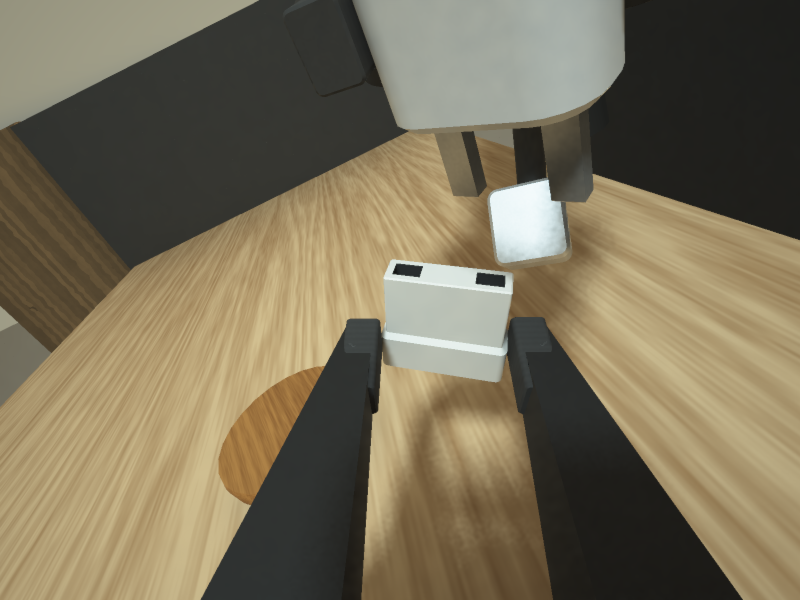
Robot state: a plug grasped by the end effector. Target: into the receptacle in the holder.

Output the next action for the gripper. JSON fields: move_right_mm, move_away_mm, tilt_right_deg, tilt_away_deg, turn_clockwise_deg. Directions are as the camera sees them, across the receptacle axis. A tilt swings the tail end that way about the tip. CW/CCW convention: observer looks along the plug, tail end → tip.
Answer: {"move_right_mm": -13.4, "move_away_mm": 8.9, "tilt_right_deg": 18, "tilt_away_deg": 6, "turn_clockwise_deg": -24}
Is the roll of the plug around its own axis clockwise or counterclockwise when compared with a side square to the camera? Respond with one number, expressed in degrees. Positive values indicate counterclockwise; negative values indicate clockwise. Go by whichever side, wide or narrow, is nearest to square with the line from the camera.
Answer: -31
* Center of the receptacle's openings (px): [448, 274]
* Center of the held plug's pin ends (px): [517, 195]
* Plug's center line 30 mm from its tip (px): [485, 32]
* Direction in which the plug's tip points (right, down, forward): [0.34, 0.70, 0.63]
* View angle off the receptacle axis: 54 degrees
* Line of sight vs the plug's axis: 59 degrees
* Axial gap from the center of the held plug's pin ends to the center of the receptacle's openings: 28 mm
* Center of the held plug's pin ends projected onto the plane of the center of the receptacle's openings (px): [499, 301]
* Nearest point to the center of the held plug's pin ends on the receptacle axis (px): [455, 172]
